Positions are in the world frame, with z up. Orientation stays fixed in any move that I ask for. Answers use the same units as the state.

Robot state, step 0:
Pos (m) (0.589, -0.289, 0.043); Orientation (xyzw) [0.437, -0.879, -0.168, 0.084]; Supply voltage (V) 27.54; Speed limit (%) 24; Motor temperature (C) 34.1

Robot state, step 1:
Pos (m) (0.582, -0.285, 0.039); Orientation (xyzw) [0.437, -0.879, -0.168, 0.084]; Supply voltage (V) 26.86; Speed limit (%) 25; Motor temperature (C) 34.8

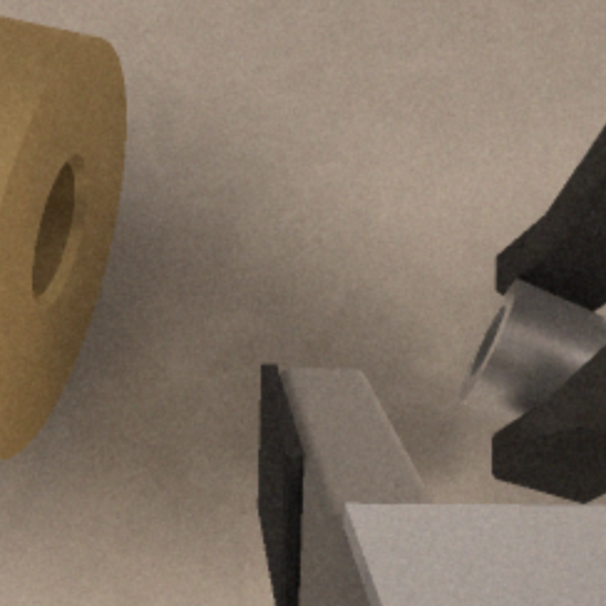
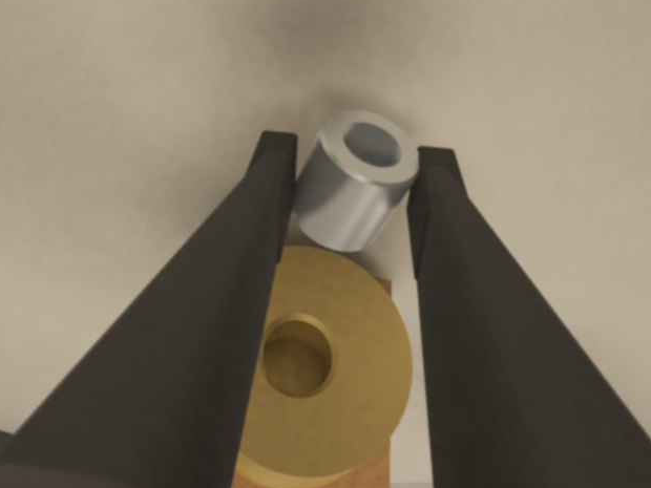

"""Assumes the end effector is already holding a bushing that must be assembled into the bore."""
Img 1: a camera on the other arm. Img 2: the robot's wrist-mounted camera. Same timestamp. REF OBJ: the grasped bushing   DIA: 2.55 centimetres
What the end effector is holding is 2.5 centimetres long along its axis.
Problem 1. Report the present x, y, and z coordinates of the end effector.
(0.582, -0.285, 0.039)

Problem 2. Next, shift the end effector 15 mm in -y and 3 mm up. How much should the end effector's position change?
(0.000, -0.015, 0.003)

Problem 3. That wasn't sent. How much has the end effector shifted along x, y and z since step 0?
(-0.007, 0.004, -0.004)
